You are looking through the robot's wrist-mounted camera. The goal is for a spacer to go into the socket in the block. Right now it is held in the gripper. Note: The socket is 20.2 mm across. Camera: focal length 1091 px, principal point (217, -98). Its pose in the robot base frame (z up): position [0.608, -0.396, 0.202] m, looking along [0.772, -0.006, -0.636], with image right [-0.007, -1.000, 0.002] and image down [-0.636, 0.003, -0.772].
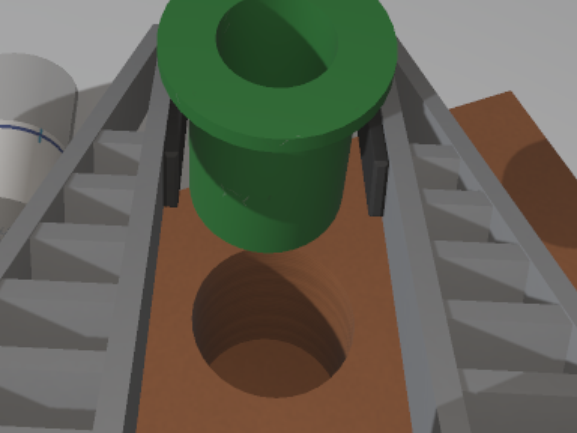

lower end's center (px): (266, 183)
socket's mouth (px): (272, 317)
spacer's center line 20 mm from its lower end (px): (274, 67)
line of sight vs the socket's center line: 30 deg
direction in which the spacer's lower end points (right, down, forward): [-0.01, 0.74, 0.68]
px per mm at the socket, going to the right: 8.1
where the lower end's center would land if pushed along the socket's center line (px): (259, 312)
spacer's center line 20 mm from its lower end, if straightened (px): (272, 58)
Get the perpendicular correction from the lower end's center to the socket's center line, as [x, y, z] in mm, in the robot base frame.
[-0.8, -1.6, 0.0]
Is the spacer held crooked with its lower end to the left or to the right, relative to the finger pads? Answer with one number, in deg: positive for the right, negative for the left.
0
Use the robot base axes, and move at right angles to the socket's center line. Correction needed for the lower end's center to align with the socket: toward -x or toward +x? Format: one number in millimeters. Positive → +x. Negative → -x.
-0.8
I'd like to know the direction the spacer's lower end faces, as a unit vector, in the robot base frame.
[0.05, 0.01, -1.00]
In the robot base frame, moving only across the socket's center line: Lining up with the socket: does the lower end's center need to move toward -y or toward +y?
-y
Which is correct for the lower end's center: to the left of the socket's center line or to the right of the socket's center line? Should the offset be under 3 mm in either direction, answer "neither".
neither
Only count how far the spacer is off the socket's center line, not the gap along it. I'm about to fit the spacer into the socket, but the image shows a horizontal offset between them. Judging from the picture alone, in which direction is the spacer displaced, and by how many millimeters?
Left, 1.7 mm.
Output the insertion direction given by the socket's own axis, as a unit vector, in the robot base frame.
[0.00, 0.00, -1.00]
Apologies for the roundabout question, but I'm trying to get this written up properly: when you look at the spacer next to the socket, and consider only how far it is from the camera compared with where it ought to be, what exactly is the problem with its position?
It's too far from the camera
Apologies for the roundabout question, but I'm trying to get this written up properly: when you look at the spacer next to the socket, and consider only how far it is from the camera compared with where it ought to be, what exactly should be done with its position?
Move it closer to the camera
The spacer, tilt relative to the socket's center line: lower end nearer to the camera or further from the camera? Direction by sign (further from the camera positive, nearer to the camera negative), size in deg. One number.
3
